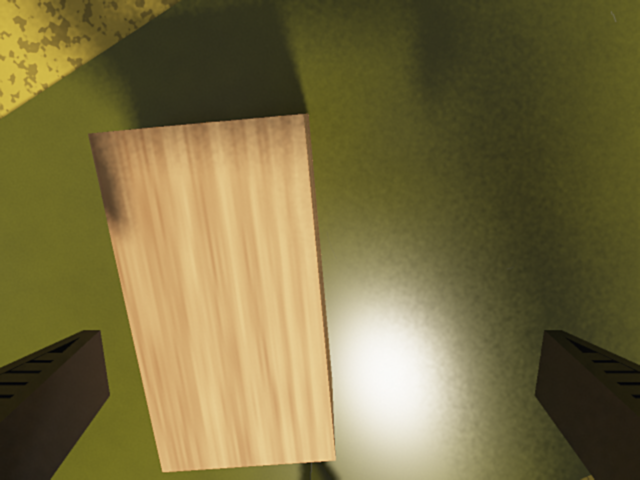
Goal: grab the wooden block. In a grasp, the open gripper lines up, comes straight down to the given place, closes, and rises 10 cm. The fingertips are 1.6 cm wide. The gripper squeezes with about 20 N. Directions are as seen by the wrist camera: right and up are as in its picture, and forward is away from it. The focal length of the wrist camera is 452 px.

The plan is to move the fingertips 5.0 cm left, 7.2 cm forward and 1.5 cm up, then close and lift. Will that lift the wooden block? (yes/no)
no

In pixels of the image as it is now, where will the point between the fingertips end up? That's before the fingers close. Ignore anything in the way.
(189, 271)

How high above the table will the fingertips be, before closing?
1.6 cm

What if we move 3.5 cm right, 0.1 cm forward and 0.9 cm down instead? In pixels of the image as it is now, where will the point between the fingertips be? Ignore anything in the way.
(476, 404)

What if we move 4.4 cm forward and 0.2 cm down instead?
(321, 332)

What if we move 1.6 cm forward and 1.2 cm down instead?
(321, 394)

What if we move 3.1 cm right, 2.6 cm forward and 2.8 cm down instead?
(434, 438)

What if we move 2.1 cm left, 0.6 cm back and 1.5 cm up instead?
(221, 297)
